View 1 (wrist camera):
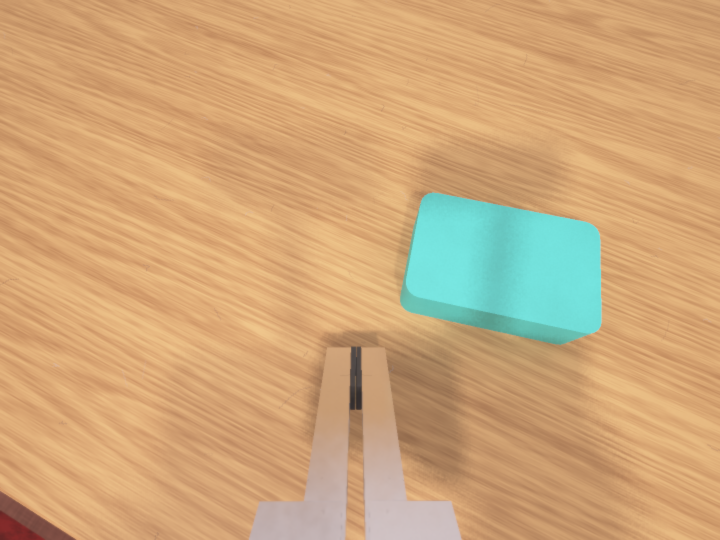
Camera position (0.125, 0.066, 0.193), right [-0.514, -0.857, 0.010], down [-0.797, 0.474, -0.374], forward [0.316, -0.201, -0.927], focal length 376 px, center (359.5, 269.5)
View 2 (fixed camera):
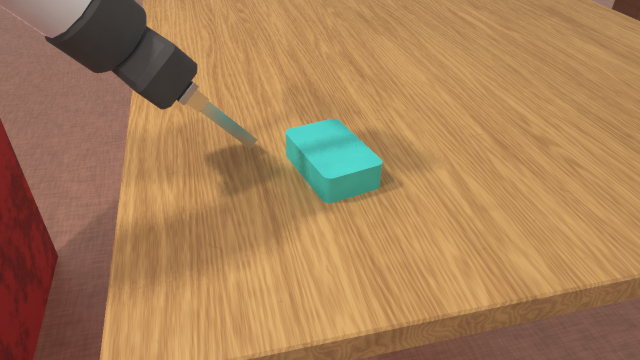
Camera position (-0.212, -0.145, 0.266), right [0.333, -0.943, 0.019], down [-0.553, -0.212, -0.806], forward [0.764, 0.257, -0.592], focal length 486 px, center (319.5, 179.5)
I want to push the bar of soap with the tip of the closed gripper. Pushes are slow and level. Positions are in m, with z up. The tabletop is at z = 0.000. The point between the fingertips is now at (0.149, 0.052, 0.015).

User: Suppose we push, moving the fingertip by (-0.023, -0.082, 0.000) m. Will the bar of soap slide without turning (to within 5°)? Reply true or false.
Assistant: false

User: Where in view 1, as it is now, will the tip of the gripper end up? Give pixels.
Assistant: (522, 310)

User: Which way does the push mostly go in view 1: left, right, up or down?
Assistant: right

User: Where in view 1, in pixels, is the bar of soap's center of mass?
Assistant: (496, 268)

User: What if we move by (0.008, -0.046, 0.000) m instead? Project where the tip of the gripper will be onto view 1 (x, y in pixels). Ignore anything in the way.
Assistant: (427, 295)

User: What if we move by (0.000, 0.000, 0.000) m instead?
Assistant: (356, 356)

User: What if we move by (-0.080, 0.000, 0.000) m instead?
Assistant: (458, 530)

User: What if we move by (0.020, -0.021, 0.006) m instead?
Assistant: (372, 296)

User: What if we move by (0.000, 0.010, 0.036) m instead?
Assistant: (333, 354)
